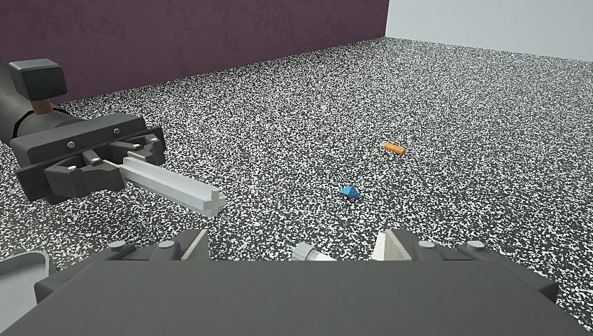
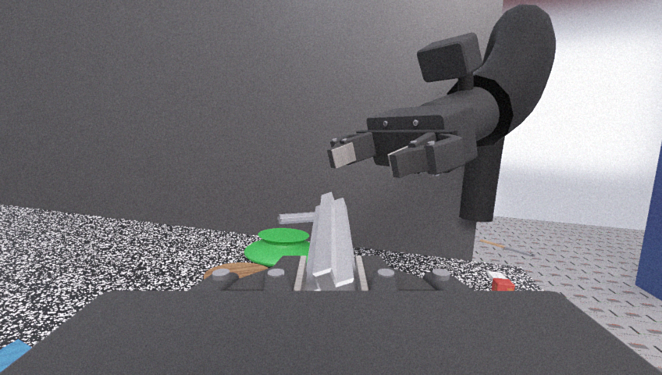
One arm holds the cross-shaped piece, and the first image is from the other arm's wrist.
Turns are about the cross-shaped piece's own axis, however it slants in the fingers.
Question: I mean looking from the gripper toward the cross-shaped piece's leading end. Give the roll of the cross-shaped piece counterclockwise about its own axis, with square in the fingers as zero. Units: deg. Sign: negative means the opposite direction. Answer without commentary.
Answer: 19

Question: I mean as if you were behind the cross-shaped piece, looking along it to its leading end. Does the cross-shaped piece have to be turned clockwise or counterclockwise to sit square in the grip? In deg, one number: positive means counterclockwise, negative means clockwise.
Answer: -19

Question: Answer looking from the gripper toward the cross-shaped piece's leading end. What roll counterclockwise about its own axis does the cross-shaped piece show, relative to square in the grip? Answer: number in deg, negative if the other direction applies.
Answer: 19

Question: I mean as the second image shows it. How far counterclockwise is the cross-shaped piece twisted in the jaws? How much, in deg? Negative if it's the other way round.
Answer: 19
